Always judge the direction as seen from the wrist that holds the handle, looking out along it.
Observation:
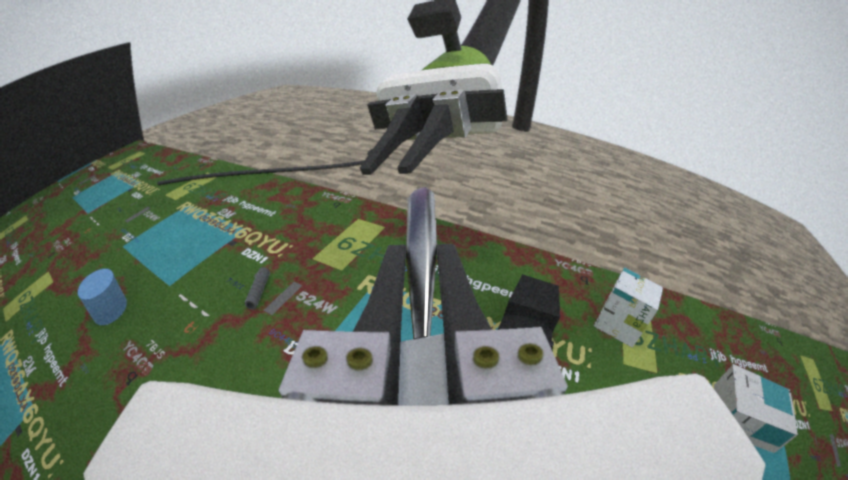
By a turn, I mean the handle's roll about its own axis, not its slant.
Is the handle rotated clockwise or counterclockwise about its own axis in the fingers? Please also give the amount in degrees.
counterclockwise, 23°
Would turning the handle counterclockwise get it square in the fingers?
no
